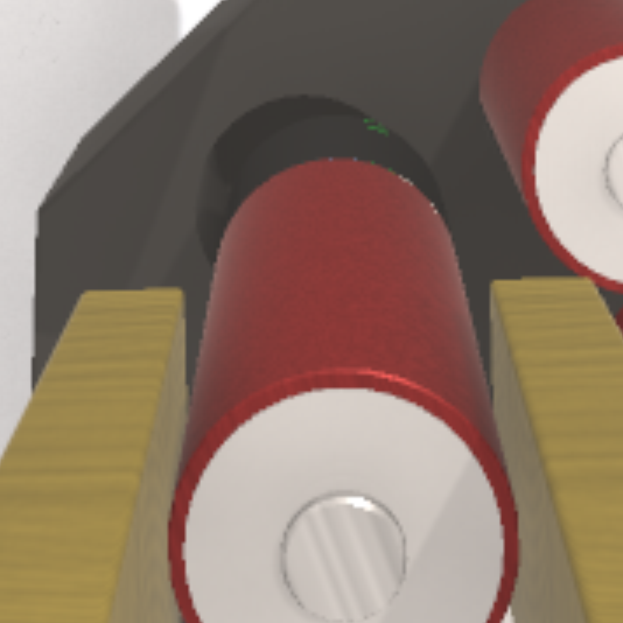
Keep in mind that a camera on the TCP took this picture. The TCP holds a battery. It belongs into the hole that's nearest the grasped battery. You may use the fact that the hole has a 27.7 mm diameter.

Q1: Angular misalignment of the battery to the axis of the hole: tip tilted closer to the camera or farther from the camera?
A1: closer
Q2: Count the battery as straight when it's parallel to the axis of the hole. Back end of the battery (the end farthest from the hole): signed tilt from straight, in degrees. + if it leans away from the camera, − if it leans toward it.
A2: 3°
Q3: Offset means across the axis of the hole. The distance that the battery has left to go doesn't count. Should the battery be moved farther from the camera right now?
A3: Yes
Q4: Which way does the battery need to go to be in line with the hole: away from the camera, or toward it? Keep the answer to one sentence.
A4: It needs to go away from the camera.
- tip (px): [335, 223]
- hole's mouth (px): [304, 206]
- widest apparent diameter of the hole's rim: 224 px
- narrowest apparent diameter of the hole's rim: 217 px
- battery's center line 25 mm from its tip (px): [338, 348]
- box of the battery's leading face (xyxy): [225, 114, 445, 333]
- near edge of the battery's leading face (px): [336, 114]
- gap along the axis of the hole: 9 mm
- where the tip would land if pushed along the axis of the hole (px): [334, 193]
